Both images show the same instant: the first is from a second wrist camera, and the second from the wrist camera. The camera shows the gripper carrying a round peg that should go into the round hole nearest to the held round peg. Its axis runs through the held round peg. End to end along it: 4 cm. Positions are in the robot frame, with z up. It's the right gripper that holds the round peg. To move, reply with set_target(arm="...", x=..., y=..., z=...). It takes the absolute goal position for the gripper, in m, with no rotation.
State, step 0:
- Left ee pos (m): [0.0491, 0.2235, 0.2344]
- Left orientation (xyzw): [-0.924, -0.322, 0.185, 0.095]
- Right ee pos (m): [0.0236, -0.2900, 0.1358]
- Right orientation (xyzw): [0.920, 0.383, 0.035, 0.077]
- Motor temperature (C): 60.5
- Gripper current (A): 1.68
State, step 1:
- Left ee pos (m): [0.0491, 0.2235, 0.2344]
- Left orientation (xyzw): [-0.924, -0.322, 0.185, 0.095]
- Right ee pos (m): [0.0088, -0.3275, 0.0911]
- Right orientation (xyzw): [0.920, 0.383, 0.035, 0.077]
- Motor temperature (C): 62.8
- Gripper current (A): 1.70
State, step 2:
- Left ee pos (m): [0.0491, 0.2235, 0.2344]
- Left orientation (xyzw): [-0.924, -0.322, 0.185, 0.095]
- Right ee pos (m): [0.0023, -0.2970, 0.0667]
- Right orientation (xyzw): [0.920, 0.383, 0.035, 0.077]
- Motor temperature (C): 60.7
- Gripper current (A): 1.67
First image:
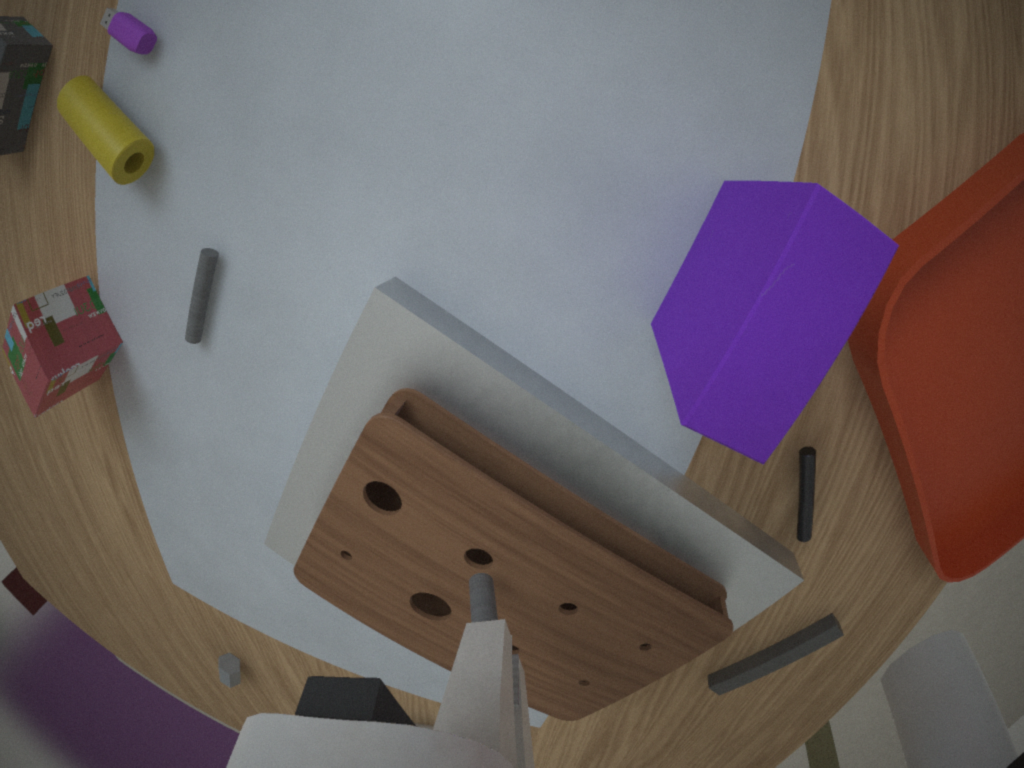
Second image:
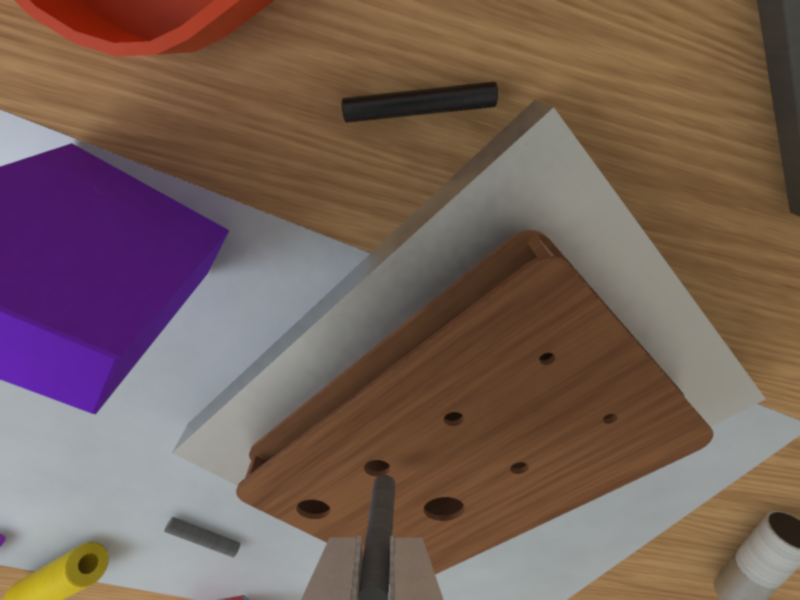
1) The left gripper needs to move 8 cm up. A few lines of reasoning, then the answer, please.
Now at [0.0491, 0.2235, 0.2344]
Move by [0.0000, 0.0000, 0.0800]
x: 0.0491 + 0.0000 = 0.0491
y: 0.2235 + 0.0000 = 0.2235
z: 0.2344 + 0.0800 = 0.3144
=> set_target(arm="left", x=0.0491, y=0.2235, z=0.3144)
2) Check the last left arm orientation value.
[-0.924, -0.322, 0.185, 0.095]
